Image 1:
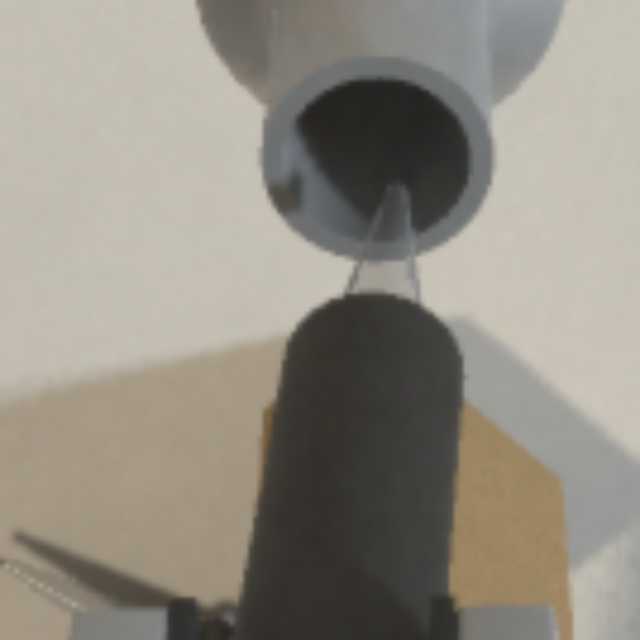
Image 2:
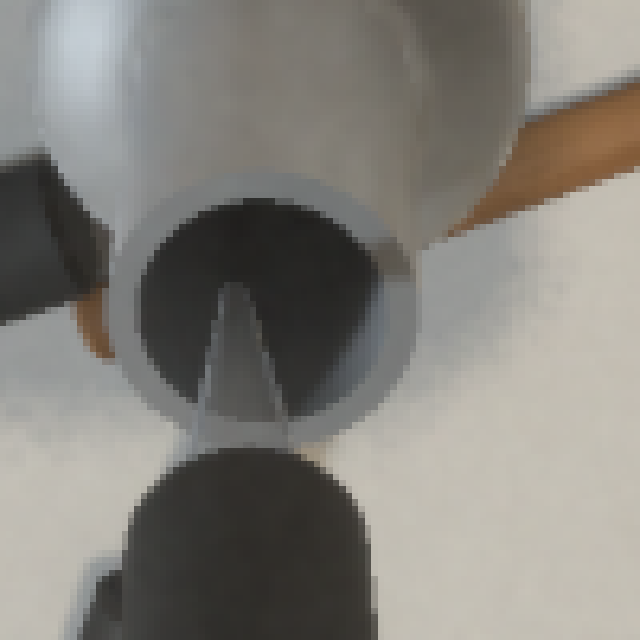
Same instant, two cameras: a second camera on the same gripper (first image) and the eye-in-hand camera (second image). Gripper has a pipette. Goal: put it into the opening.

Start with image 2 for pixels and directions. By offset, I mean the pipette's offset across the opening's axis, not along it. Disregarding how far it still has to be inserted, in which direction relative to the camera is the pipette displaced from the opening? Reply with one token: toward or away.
toward

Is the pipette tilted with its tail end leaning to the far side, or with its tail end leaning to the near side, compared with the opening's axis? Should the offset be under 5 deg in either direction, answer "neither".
neither

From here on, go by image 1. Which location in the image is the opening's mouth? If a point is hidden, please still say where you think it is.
(377, 160)

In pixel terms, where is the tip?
(396, 191)

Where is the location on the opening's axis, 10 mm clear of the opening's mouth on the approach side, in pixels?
(376, 218)

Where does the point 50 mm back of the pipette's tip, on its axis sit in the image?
(354, 516)

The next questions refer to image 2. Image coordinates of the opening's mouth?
(262, 312)

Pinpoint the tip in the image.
(235, 294)

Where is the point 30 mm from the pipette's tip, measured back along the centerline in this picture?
(246, 553)

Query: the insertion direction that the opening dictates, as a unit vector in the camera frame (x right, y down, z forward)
[0.00, -0.49, 0.87]

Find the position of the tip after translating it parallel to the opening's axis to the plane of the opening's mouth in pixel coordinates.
(235, 282)

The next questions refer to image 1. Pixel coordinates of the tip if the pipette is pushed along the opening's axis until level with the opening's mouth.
(396, 182)

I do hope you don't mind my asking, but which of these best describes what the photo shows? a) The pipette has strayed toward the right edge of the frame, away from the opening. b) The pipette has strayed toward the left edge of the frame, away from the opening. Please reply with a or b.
a
